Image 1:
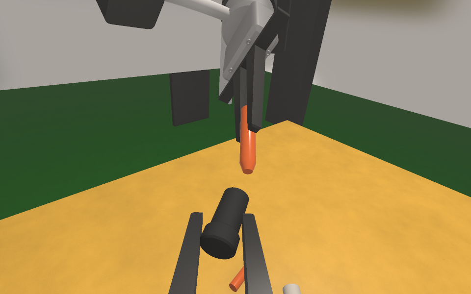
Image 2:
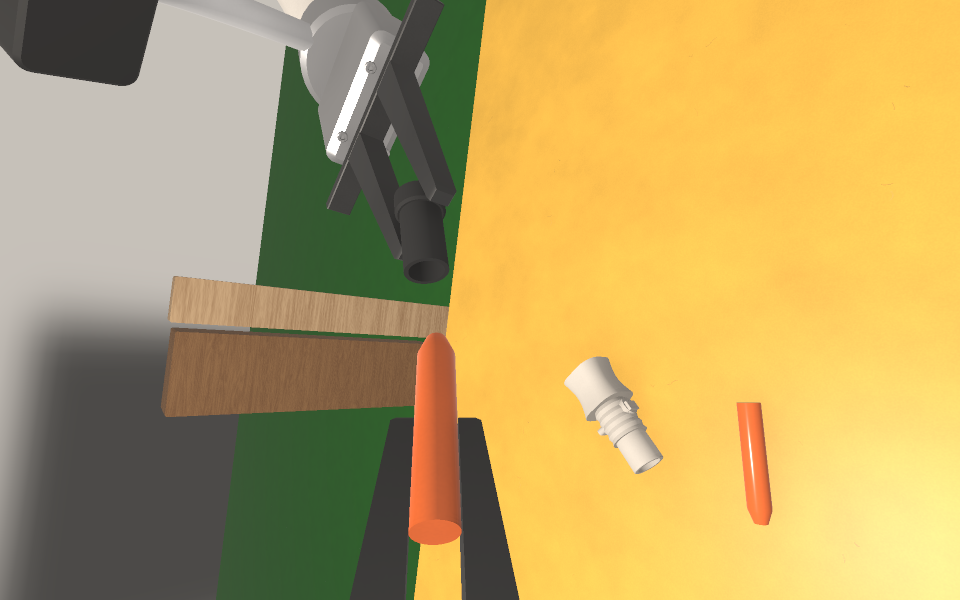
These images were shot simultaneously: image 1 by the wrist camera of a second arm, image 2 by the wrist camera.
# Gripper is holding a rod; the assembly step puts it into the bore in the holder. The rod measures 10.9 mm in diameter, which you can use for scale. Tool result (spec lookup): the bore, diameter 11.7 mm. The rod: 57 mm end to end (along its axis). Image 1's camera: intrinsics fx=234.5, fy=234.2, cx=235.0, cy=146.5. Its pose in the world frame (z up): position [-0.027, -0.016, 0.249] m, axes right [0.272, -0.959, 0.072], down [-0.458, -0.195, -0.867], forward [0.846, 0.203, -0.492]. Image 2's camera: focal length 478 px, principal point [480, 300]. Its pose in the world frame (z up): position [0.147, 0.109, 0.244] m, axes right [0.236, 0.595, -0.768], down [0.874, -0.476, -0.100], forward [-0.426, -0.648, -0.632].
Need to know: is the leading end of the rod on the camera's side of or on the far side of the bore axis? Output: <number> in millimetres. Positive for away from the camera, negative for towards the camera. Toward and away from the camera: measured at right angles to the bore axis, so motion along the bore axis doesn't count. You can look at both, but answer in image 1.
1.3
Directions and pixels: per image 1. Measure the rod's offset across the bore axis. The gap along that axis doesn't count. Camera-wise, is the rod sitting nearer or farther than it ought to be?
farther
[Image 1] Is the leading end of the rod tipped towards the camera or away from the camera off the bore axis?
away
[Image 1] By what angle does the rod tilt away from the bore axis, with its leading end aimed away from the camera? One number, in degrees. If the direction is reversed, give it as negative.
12.9
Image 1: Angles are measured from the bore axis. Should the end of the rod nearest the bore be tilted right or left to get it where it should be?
left
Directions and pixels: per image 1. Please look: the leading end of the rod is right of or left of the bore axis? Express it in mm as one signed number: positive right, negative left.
1.1
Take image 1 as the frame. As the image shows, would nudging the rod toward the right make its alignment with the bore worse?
Yes
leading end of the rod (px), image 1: [247, 171]
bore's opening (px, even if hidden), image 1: [236, 197]
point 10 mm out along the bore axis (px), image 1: [240, 184]
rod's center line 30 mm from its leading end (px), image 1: [247, 136]
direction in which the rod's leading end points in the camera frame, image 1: [-0.04, 0.78, -0.62]
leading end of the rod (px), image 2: [436, 340]
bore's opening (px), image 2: [426, 271]
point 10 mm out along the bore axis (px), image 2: [429, 298]
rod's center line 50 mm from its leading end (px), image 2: [435, 500]
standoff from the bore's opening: 23.8 mm
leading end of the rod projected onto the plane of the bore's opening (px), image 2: [429, 273]
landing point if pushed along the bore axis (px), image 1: [237, 199]
